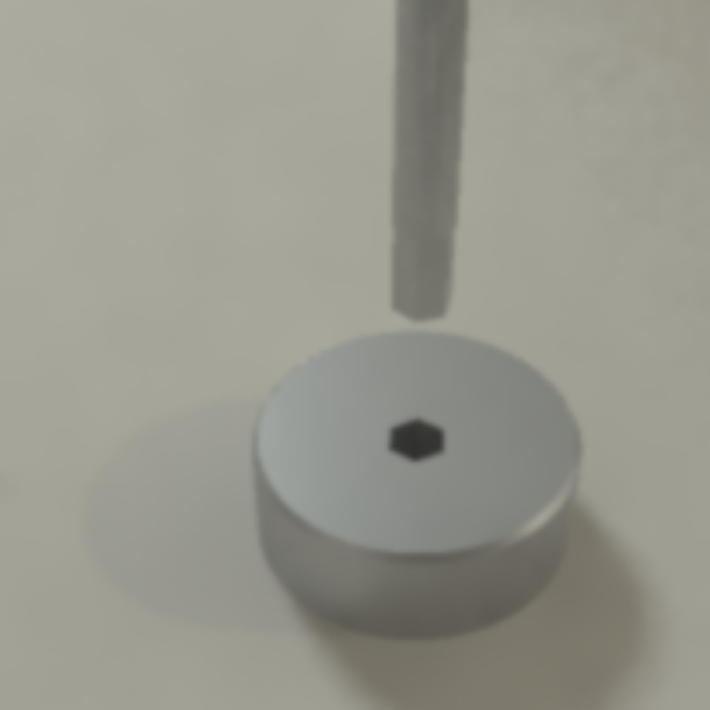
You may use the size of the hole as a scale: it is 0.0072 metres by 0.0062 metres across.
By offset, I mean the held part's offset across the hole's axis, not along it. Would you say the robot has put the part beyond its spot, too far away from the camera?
Yes
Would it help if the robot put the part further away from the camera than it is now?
No
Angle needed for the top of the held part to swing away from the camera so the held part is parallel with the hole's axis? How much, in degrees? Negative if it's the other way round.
-5
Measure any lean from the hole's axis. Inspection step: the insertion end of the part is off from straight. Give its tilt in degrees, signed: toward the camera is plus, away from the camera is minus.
5°
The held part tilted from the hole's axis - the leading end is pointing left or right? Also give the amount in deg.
0°
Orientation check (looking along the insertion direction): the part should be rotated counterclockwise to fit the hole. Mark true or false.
True
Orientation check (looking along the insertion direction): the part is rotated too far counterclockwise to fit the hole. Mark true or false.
False
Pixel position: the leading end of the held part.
(421, 307)
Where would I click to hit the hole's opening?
(416, 440)
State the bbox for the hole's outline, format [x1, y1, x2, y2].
[388, 419, 444, 461]
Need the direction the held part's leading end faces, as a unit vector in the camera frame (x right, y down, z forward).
[0.03, 0.70, 0.71]
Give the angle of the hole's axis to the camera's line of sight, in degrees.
46°
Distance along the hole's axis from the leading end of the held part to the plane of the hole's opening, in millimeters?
18.2 mm
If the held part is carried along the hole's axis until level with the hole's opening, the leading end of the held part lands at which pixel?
(416, 432)
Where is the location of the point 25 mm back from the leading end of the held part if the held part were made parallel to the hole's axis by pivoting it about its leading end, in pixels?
(430, 93)
